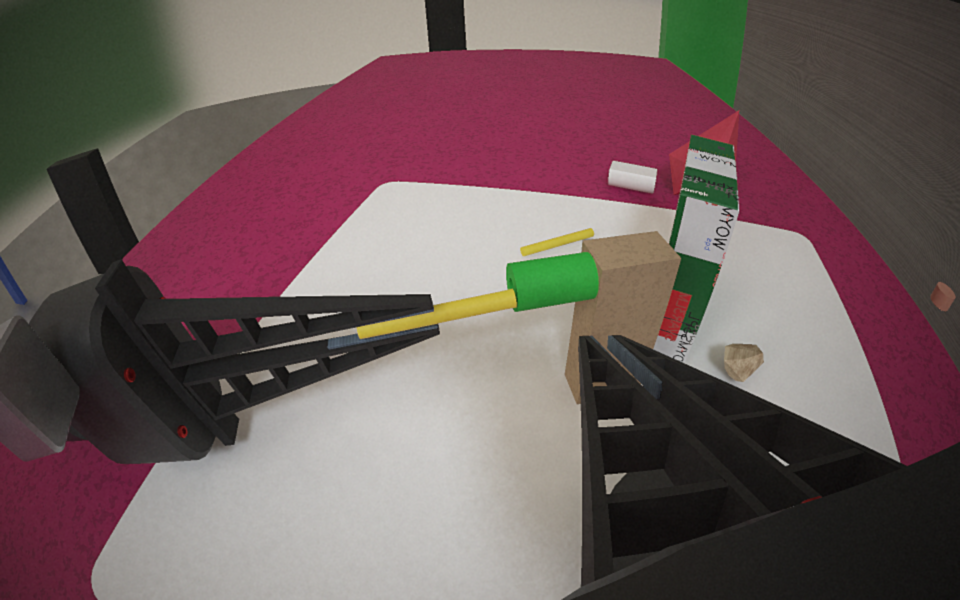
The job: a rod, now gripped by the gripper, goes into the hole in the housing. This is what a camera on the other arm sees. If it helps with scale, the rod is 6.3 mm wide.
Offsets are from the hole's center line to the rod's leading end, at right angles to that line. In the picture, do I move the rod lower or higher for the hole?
Move it higher in the picture.
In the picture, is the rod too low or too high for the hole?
It's too low in the picture.
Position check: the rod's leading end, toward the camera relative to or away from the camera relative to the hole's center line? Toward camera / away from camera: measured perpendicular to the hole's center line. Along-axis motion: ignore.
toward
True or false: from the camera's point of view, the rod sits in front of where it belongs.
True
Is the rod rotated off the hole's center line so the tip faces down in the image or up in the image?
up
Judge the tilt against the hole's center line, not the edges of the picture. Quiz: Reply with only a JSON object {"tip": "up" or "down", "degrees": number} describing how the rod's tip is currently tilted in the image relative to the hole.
{"tip": "up", "degrees": 3}
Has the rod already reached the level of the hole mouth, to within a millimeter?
yes
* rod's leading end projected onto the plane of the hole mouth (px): (515, 297)
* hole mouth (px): (511, 287)
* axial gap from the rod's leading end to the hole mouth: 0.4 mm
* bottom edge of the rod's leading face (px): (516, 307)
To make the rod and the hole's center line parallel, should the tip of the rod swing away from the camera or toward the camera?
away
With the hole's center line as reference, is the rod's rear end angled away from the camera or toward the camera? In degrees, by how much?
away, 4°
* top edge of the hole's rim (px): (510, 277)
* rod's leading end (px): (514, 298)
